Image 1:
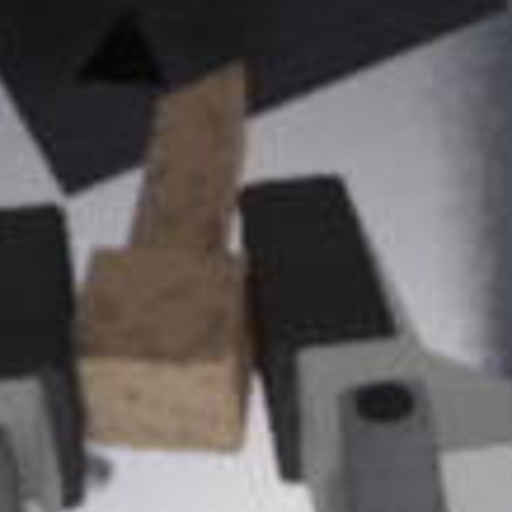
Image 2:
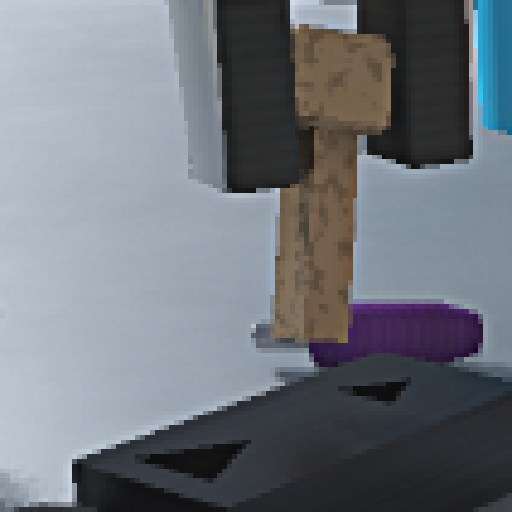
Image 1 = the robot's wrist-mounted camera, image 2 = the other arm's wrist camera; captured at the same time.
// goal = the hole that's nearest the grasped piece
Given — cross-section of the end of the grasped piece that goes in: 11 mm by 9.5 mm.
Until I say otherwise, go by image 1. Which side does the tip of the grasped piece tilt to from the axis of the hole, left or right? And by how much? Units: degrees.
14° right

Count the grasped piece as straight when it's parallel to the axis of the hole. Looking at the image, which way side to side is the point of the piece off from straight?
Right

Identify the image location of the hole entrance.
(124, 58)

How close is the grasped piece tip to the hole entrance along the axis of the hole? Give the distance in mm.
9.0 mm

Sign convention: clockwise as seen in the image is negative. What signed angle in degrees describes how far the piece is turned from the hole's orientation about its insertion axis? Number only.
-19

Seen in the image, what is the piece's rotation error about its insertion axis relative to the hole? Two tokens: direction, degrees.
clockwise 19

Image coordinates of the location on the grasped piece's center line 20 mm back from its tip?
(192, 223)

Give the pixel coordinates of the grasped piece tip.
(216, 100)

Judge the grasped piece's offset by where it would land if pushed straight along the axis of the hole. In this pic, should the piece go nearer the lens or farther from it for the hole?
Nearer

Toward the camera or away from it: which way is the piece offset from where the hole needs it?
Away

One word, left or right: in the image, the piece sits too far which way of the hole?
right

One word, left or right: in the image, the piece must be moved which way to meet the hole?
left

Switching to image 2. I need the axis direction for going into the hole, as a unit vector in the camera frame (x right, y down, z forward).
[0.02, 0.97, 0.23]

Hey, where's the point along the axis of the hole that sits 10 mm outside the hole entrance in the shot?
(376, 325)

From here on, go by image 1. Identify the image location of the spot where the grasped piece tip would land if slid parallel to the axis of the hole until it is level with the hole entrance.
(209, 67)

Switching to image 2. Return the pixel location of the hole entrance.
(380, 390)

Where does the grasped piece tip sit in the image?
(307, 340)

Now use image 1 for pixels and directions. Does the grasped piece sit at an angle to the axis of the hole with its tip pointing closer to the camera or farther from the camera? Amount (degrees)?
13° closer

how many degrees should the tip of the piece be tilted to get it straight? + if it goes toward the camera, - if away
-13°

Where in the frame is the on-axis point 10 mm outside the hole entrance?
(127, 94)

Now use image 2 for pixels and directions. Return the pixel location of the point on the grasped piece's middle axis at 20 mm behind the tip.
(315, 201)

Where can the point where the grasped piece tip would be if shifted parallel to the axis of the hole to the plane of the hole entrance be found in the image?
(311, 400)

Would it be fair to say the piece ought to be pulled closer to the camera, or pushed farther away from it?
pushed

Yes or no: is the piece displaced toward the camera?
Yes

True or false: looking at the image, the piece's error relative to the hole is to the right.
False

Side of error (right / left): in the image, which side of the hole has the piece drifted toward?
Left
